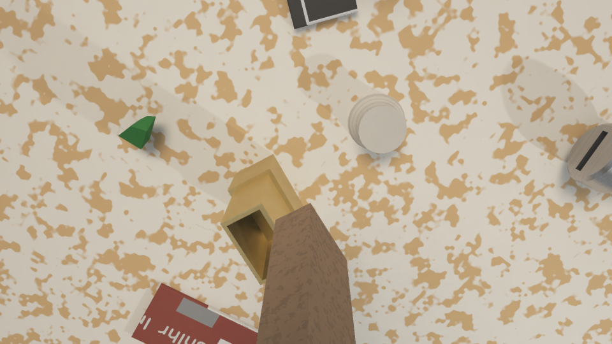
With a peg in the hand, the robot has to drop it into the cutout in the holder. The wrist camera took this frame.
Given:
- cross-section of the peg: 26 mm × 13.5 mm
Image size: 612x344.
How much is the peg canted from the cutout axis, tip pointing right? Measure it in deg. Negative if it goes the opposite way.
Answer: 1
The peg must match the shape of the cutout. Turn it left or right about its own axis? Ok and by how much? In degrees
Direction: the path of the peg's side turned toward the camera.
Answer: Right, 1 degree
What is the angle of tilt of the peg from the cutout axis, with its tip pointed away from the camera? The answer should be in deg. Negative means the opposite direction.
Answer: -7
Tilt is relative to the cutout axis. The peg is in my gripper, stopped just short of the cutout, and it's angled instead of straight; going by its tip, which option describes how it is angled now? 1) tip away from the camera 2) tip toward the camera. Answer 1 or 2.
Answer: 2
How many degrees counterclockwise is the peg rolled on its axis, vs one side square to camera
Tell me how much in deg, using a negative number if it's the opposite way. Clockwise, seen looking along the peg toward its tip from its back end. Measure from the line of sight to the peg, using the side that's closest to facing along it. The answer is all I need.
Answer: 30
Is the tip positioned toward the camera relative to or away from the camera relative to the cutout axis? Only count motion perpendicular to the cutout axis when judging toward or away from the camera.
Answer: Toward
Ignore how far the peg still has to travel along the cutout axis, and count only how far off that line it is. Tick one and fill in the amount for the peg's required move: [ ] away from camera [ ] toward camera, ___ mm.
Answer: Away from camera, 12.7 mm
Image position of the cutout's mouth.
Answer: (260, 245)
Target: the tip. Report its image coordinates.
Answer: (311, 238)
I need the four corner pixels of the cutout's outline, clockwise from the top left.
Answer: (226, 226), (259, 209), (294, 265), (262, 280)
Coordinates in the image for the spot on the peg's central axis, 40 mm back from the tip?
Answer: (310, 322)
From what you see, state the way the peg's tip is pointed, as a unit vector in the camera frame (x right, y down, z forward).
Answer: [0.02, -0.42, 0.91]
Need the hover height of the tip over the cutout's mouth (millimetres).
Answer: 15.8 mm
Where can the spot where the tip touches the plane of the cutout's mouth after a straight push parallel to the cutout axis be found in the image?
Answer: (310, 219)
